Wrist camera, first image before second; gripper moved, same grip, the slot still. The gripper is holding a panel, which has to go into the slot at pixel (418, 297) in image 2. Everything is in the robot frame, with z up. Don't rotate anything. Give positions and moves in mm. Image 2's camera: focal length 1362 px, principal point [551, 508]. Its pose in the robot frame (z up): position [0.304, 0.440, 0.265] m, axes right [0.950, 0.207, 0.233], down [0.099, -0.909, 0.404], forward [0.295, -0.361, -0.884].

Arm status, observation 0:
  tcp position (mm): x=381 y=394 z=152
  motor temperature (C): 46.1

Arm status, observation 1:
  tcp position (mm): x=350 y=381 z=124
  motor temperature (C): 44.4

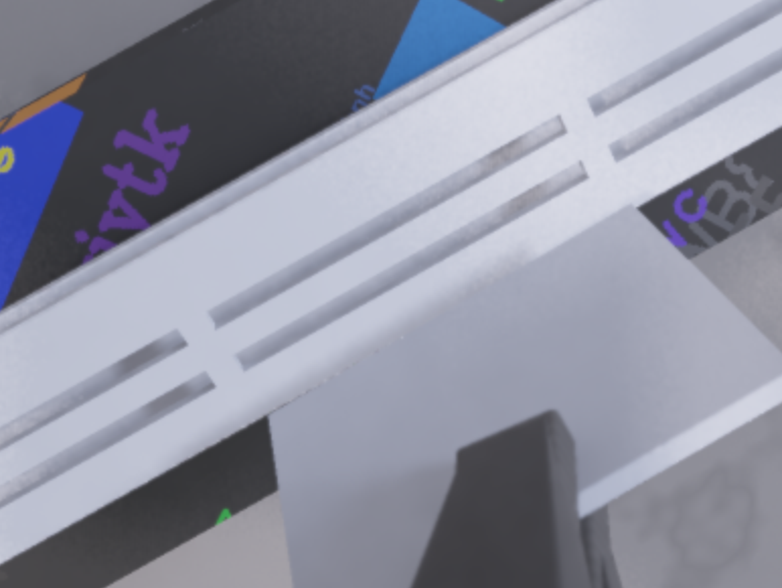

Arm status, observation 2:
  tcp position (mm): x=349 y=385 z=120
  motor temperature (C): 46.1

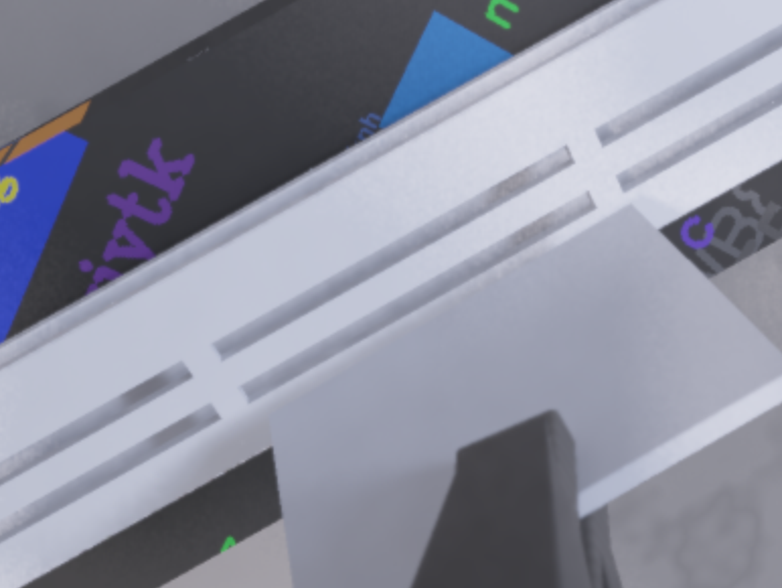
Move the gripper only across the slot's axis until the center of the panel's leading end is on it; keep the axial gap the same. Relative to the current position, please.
x=-3 y=-1 z=0
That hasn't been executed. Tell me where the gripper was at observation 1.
x=350 y=381 z=124
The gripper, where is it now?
x=349 y=385 z=120
